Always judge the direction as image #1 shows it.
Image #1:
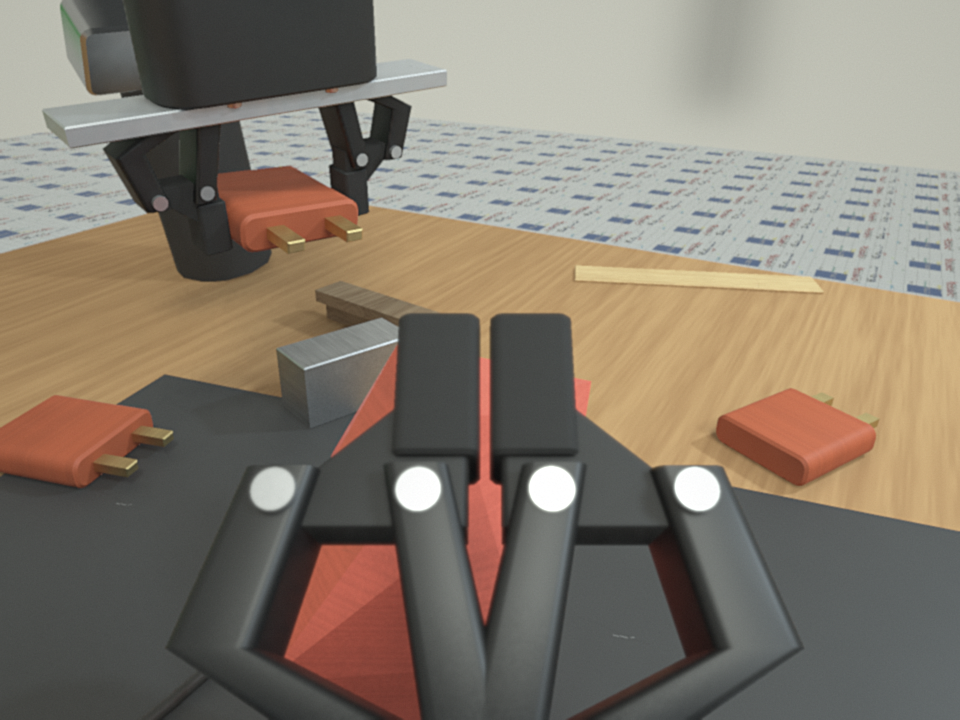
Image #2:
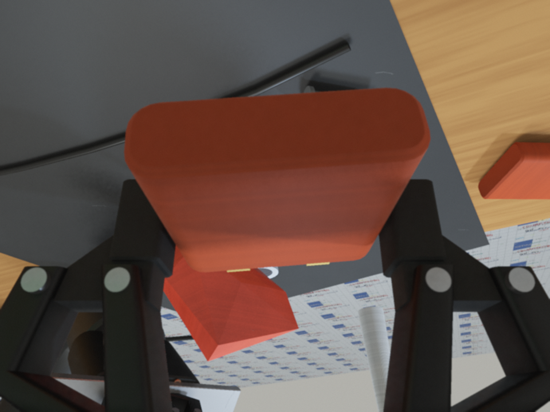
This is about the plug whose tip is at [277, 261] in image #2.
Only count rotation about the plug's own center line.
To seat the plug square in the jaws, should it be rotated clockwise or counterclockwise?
counterclockwise
